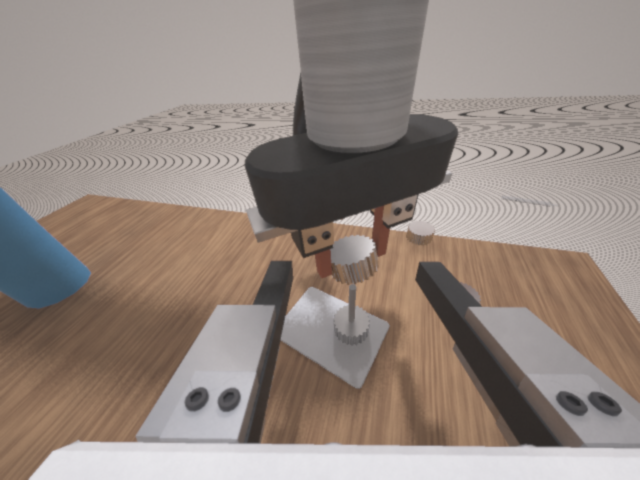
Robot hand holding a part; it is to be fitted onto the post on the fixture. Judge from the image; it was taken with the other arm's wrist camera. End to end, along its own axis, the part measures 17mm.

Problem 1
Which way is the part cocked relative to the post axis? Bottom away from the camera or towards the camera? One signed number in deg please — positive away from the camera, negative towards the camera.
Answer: -7

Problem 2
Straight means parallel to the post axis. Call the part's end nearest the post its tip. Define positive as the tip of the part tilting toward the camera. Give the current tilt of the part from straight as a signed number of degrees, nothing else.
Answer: 7

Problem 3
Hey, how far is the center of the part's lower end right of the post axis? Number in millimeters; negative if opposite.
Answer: 0.8

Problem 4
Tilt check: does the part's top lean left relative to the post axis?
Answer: Yes

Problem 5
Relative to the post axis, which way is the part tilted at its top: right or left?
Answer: Left
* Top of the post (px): (352, 287)
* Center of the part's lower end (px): (354, 267)
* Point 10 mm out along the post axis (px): (352, 278)
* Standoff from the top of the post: 24.2 mm
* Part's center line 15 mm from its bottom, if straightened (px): (355, 252)
